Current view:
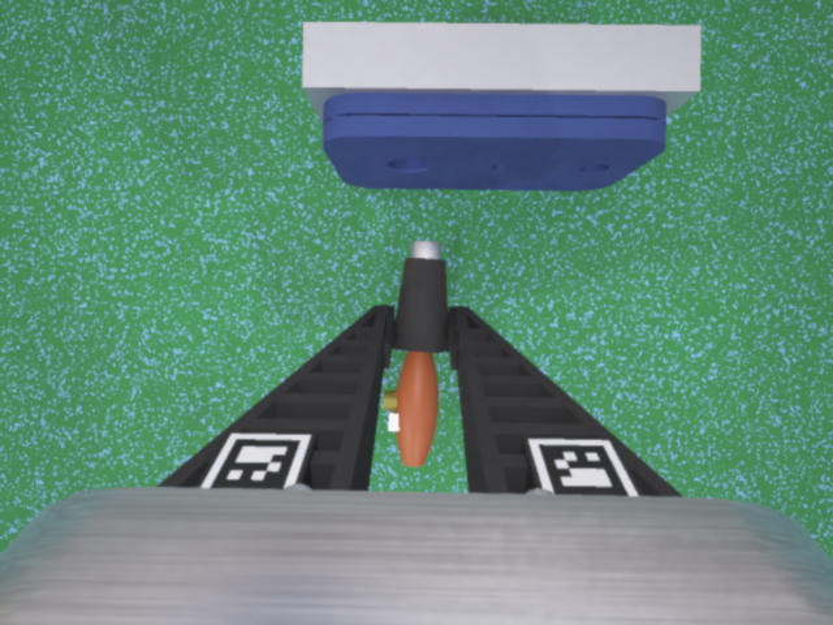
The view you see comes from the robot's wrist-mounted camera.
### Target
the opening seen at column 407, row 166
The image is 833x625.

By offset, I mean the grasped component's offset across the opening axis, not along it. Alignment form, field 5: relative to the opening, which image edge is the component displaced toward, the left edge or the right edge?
Right edge
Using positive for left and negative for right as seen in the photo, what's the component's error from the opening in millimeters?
-6.4 mm
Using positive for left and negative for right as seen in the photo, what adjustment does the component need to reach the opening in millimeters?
+6.4 mm
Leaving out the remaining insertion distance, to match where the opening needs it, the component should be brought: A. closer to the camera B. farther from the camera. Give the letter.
A
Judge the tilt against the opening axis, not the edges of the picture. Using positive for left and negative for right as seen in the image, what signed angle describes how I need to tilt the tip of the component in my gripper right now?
2.4°
